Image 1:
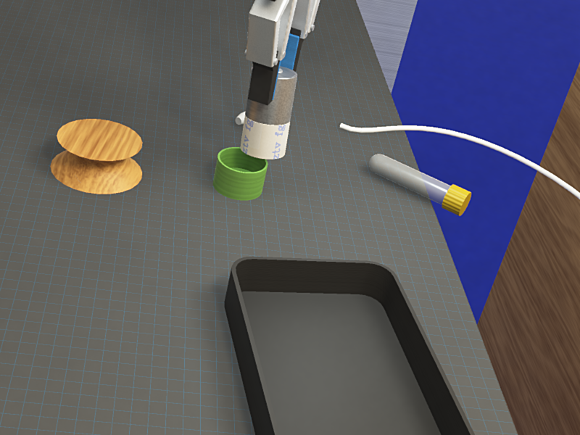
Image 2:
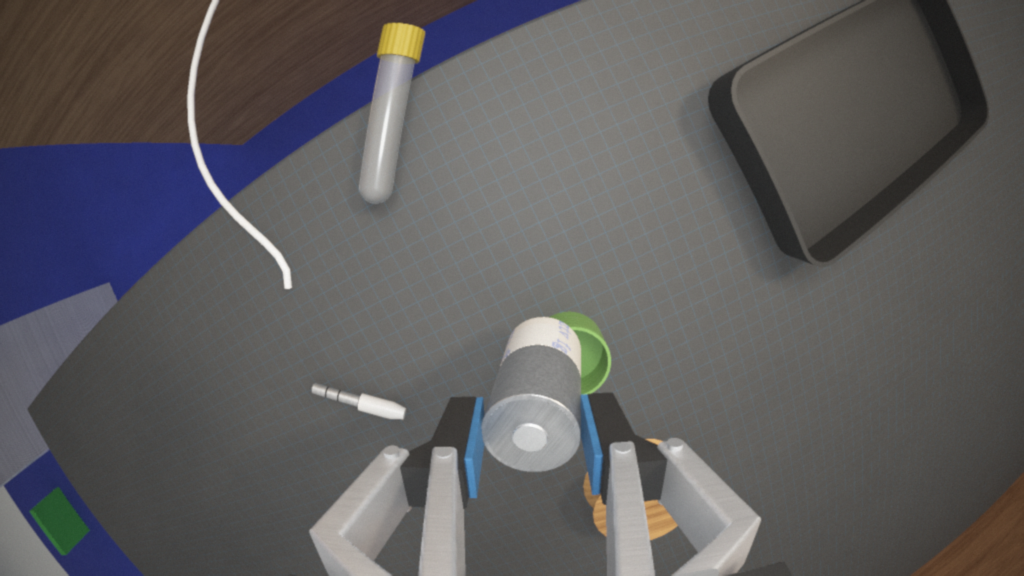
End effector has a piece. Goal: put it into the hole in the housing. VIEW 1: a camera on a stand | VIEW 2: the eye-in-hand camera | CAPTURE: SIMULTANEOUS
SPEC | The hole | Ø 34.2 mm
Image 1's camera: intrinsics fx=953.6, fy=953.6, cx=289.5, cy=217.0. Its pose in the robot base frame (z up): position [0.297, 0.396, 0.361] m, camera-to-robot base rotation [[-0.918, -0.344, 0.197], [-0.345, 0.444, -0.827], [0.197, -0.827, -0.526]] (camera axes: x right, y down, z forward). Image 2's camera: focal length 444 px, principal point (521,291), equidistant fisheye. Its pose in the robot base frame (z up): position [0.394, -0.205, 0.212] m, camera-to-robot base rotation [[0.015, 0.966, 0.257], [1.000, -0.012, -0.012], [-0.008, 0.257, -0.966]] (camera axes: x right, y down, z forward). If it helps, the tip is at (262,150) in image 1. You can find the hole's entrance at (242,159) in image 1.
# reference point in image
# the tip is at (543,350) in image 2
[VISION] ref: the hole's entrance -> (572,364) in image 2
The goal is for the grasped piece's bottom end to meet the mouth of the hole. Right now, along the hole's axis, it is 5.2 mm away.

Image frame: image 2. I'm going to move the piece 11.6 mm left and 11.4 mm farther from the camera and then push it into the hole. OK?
Not yet. That move goes the wrong way. Swing the piece's back end 7 degrees right and 4 degrees closer to the camera, pivoting on its tip. Shift the piece 11.6 mm right and 11.4 mm farther from the camera. Then push it straight in.

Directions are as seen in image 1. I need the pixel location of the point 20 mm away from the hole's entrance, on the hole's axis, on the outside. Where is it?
(247,136)

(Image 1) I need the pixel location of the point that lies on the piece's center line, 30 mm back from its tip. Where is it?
(268,112)

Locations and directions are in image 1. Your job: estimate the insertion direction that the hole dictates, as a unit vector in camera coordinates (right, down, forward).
[-0.20, 0.83, 0.53]

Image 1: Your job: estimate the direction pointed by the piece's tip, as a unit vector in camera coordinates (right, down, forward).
[-0.15, 0.90, 0.41]

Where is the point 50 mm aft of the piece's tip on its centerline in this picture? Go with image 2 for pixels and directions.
(533,416)

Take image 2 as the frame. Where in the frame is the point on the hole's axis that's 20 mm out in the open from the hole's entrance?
(576,383)

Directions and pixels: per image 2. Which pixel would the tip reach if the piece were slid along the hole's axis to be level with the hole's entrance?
(543,346)

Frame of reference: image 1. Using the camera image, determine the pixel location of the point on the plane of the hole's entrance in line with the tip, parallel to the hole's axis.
(261,157)

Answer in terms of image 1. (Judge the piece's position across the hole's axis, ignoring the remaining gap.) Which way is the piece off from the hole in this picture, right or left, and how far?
Right, 12.8 mm

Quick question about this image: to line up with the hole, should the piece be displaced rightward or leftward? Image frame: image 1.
It should be displaced leftward.

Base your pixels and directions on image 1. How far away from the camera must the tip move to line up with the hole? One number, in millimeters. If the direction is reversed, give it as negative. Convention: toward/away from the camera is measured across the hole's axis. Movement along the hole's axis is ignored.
-10.1

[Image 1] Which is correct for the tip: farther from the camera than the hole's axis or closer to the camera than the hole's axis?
farther
